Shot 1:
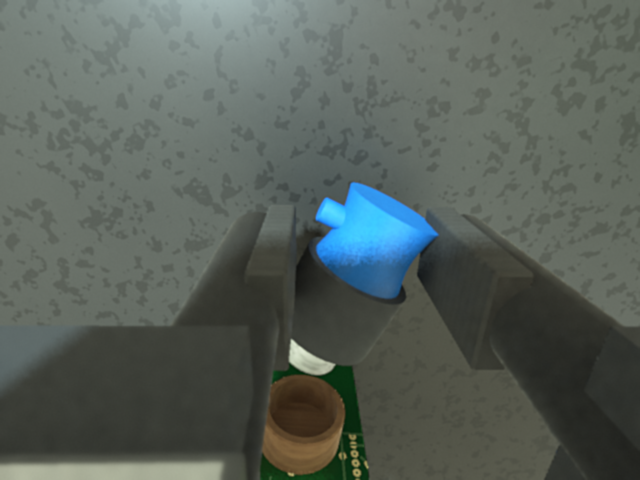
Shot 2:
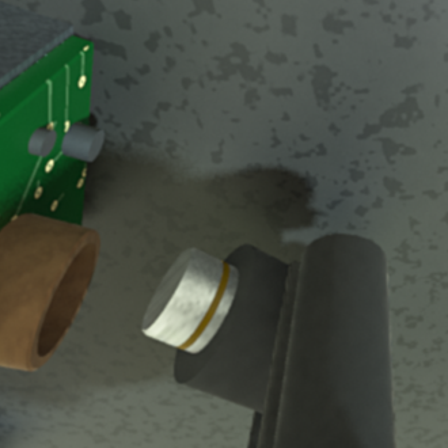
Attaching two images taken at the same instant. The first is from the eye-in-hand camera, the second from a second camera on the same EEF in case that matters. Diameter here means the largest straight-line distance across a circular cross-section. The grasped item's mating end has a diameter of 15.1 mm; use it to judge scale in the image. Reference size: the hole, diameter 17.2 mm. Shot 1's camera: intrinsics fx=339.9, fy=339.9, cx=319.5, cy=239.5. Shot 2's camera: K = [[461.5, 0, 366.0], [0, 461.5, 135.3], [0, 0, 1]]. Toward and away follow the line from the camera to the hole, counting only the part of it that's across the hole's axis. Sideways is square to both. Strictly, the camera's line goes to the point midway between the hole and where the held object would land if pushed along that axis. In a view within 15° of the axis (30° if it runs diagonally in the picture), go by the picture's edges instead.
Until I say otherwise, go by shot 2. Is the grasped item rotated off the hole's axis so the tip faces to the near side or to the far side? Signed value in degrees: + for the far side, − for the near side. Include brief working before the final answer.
If it were straight, the grasped item would be seen about 86° from end-on
It's seen about 102° from end-on
Its back end leans 102 - 86 = 16° to the far side, so its tip points to the near side
Answer: -16
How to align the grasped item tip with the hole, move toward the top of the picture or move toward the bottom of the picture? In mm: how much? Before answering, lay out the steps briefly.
Tip at (167, 287), hole at (69, 296)
Gap along the axis ≈ 13.1 mm
Pushed straight in, it lands at (84, 268)
Its miss has a component of 31.4 px toward the top of the picture
Scale that way ≈ 7.04 px/mm
Offset = 31.4 / 7.04 = 4.5 mm
Answer: Down, 4.5 mm
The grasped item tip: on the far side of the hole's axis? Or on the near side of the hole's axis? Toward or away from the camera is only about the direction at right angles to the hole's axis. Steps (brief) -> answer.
Shot 2: tip at (167, 287), hole at (69, 296)
Shot 1: tip at (306, 351), hole at (303, 405)
Let g be the gap along the axis, d the offset away from shot 2's camera, and s the offset downward in shot 2
s ≈ -4.5 mm
In shot 2 it looks 13.1 mm out along the axis: 0.97 g + 0.22 d + 0.01 s = 13.1
In shot 1 it looks -1.5 mm across the axis (right is positive): 0.78 d + 0.63 s = -1.5
Solving: g = 13.2 mm, d = 1.7 mm
Answer: Far side
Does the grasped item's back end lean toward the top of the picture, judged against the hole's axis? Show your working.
Tip at (167, 287)
20 mm back along its center line: (266, 331)
If it were straight, that would be at (282, 313)
The difference has a component of 20.6 px toward the bottom of the picture
At about 6.03 px/mm, that's 20.6 / 6.03 = 3.4 mm
Its back end leans asin(3.4 / 20) = 10° that way, so its tip points toward the top of the picture
Answer: No
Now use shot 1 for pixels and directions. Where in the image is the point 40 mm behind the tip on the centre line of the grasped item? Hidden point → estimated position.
(391, 213)
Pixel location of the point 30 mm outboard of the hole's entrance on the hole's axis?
(320, 305)
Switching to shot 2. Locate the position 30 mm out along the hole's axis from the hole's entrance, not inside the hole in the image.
(258, 337)
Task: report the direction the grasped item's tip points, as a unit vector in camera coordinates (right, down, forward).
[-0.76, -0.53, -0.38]
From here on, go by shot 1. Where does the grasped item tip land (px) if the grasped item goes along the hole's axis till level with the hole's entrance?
(300, 390)
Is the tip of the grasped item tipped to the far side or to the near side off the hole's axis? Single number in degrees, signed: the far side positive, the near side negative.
-2
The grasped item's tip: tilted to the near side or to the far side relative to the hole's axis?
Near side
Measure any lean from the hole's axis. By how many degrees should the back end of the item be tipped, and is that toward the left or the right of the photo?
19°, toward the left.
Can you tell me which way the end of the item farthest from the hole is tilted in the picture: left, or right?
Right
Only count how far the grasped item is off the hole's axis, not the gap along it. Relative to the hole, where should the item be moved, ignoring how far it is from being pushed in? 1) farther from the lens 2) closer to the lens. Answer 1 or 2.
2
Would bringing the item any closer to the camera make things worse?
No
